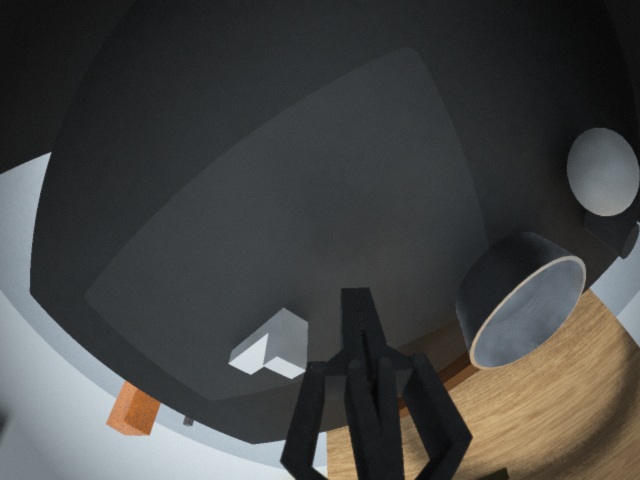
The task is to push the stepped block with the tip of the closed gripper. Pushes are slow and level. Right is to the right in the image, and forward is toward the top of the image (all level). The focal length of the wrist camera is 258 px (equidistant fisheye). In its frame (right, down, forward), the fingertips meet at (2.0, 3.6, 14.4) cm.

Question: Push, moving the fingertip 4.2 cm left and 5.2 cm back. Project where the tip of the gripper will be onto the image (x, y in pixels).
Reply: (287, 355)

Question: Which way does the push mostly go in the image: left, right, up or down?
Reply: left

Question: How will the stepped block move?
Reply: It slides along with almost no turn.
